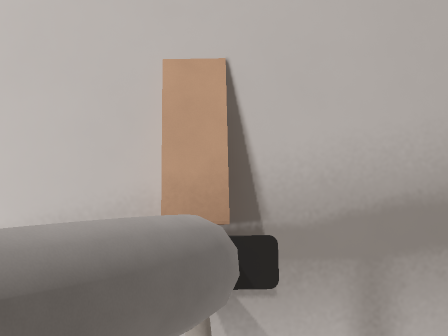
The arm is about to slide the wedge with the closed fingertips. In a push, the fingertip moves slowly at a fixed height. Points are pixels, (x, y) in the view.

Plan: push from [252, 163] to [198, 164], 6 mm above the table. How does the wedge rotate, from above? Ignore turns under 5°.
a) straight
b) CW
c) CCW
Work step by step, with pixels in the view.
In the view, it goes mostly left.
The center of mass is at [195, 163].
The push's line passes through the center of mass.
Pushing left, through the center of mass, slides it with almost no turn.
Answer: a
